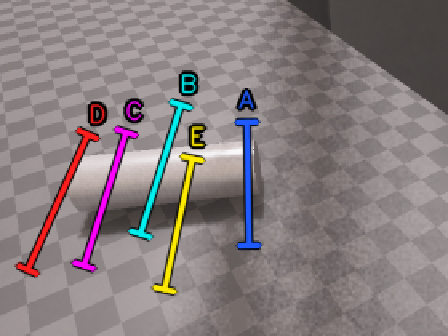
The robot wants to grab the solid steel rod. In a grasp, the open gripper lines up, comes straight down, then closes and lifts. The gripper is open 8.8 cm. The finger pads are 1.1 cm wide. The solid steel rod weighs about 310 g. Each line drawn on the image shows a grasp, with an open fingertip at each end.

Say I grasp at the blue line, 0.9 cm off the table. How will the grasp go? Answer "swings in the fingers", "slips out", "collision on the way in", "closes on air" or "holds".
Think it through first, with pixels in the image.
Open fingertips: [246, 122] and [249, 245]
Way in: clear.
The fingers overlap it by 1.6 cm from their tips.
Width at the pads: 2.5 cm
Once gripped, the pads press on it head-on.
Weight: about 310 g
Center of mass: [171, 175], 3.6 cm horizontally from the middle of where it's gripped
The pads can hold that.
Answer: holds
